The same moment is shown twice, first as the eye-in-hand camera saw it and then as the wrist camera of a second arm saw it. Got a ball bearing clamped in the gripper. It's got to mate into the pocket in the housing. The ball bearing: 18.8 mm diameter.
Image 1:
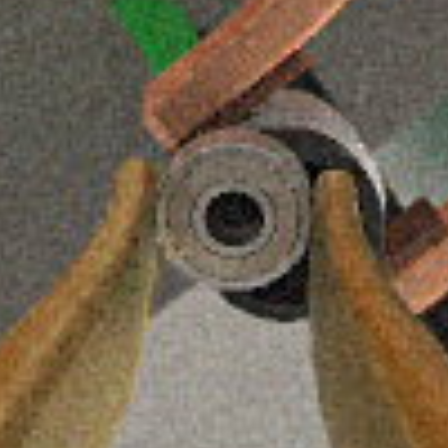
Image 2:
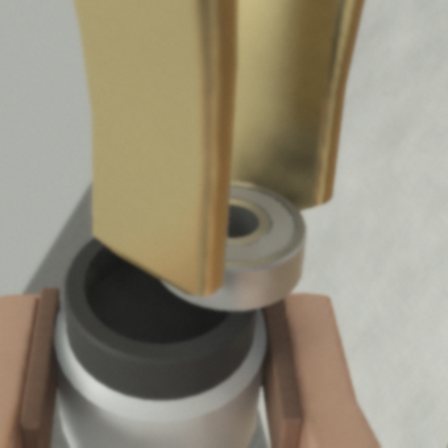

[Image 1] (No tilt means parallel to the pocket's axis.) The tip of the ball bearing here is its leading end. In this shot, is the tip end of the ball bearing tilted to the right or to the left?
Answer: It's tilted to the right.
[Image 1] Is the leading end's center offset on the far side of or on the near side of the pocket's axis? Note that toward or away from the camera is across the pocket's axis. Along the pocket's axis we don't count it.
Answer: Near side
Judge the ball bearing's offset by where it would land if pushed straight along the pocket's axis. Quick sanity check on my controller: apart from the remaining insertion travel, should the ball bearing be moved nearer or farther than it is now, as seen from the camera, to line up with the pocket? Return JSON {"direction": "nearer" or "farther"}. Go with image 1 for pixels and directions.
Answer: {"direction": "farther"}
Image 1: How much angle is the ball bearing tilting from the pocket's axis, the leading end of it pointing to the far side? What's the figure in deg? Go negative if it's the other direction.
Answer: -2
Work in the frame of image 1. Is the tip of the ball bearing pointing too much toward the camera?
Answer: Yes
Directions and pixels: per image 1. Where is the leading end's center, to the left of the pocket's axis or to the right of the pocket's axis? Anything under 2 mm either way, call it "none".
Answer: Left
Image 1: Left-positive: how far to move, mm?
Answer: -5 mm
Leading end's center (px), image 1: [234, 201]
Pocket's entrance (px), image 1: [291, 233]
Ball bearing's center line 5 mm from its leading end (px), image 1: [234, 216]
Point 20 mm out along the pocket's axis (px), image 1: [313, 291]
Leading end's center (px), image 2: [227, 258]
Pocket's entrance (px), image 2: [161, 280]
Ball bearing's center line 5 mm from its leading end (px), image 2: [230, 225]
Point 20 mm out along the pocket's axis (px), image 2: [164, 151]
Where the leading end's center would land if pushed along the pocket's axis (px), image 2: [227, 266]
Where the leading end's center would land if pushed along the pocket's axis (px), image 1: [234, 198]
